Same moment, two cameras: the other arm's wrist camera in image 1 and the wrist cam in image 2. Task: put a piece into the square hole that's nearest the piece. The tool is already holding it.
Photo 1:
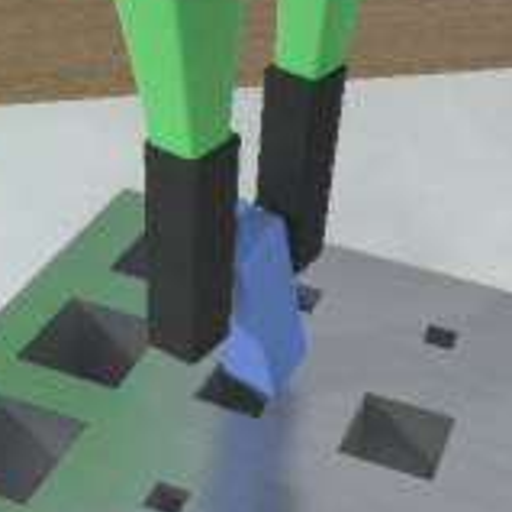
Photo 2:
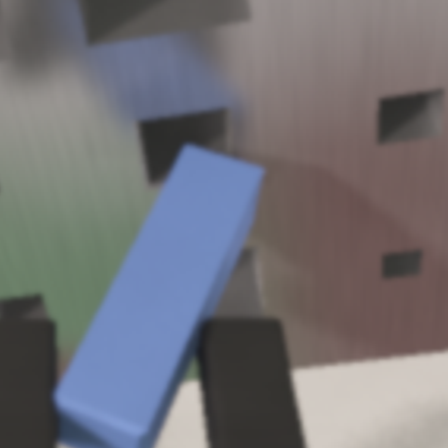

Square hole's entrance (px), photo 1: (240, 386)
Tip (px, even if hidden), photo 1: (266, 363)
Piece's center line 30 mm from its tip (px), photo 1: (244, 282)
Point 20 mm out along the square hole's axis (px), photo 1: (243, 301)
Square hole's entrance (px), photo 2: (186, 150)
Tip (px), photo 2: (221, 180)
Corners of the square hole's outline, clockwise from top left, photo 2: (136, 123), (227, 109), (234, 175), (148, 187)
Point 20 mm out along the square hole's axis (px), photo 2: (201, 251)
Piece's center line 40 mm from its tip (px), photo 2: (114, 404)
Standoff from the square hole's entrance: 3.6 mm
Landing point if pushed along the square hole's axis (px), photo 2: (218, 163)
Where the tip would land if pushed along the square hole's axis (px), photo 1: (265, 377)

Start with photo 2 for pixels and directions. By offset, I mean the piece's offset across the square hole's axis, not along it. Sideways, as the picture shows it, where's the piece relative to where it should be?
Too far right

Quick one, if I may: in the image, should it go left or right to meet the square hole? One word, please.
left

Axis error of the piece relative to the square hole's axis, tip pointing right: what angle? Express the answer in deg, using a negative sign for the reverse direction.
26

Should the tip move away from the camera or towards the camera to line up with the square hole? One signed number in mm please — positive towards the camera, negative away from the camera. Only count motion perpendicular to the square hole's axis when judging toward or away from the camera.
3.6

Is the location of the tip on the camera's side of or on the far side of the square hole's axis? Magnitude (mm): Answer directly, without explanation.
Far side, 3.6 mm

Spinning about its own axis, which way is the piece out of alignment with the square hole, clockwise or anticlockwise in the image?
It's out clockwise.

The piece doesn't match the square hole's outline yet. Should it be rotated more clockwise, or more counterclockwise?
It should be rotated more counterclockwise.
